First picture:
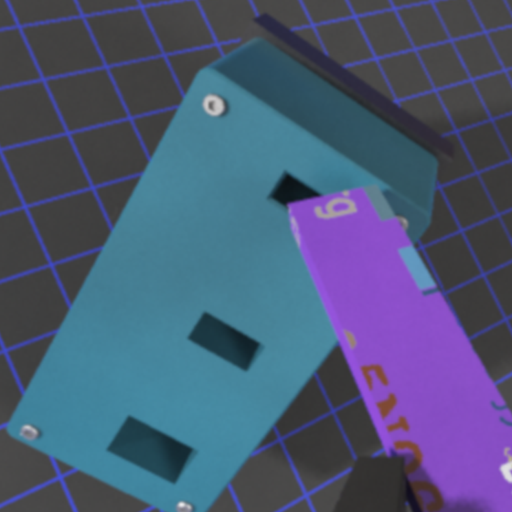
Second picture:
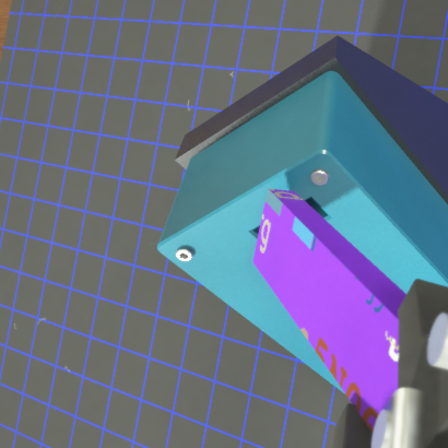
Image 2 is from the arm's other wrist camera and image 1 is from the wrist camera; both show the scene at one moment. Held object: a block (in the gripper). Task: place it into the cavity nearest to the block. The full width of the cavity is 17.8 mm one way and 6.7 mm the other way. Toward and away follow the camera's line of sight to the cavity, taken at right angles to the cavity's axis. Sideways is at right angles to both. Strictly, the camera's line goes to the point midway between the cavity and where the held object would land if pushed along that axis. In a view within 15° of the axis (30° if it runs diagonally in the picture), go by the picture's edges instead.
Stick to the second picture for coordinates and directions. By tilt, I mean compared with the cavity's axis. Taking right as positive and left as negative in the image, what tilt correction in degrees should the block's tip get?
21.0°

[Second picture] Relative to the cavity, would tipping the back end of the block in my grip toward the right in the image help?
No

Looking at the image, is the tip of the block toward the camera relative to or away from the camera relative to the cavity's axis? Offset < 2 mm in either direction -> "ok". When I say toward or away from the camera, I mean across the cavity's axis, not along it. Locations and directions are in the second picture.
toward

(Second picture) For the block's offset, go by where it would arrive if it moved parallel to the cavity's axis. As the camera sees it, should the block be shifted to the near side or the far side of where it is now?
the far side

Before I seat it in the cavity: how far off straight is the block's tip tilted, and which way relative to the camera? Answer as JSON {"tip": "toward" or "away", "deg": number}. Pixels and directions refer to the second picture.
{"tip": "away", "deg": 25.2}

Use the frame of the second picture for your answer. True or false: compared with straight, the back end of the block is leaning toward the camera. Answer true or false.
true

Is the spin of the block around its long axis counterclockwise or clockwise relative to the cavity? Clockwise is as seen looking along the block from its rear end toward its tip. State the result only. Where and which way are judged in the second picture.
counterclockwise
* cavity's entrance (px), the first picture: [316, 210]
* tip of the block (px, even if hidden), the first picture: [333, 204]
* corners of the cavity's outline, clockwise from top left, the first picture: [286, 173], [361, 222], [344, 246], [270, 199]
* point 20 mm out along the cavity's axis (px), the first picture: [293, 254]
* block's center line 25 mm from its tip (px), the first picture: [379, 295]
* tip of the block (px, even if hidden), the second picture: [272, 225]
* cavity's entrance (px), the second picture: [290, 224]
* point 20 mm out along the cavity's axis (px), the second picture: [279, 287]
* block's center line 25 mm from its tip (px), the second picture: [311, 270]
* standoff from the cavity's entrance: 7 mm
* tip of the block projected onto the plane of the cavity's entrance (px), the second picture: [276, 204]
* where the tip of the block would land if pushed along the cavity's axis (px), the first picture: [339, 190]

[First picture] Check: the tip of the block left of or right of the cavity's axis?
right
